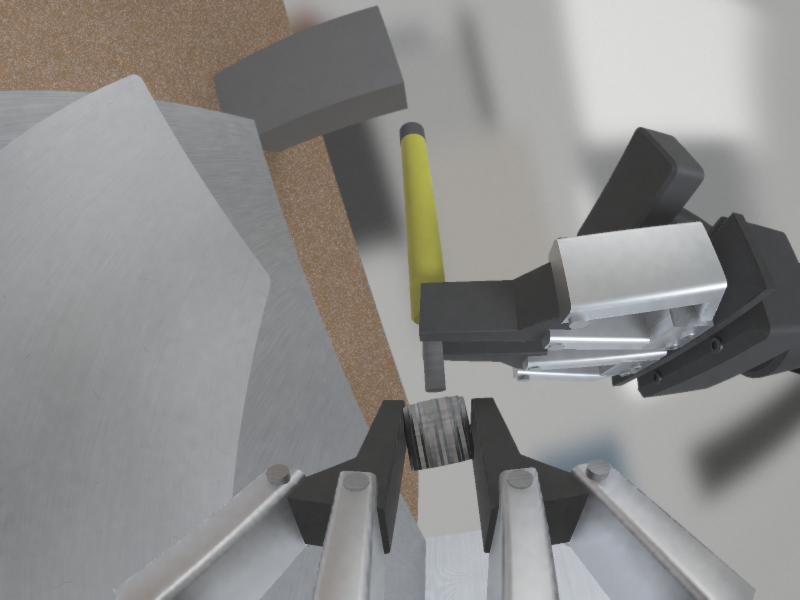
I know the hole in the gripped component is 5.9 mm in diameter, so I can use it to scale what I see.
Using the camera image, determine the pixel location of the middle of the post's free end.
(435, 390)

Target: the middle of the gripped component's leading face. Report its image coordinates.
(432, 404)

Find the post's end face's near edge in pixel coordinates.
(435, 388)

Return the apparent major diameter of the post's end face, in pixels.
21 px

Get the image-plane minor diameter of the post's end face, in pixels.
4 px

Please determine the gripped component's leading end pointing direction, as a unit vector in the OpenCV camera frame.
[-0.17, -0.87, 0.47]

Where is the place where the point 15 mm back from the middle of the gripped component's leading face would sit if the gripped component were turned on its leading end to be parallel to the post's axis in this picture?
(435, 460)

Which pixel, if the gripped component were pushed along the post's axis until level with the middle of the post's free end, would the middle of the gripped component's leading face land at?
(431, 390)

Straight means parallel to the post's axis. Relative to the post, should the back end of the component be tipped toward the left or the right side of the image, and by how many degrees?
Toward the left side, 8 degrees

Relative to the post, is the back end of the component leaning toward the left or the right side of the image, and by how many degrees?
Toward the right side, 8 degrees

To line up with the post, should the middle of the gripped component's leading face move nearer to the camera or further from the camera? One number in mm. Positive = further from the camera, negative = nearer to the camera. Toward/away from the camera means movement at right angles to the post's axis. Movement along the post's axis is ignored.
0.1
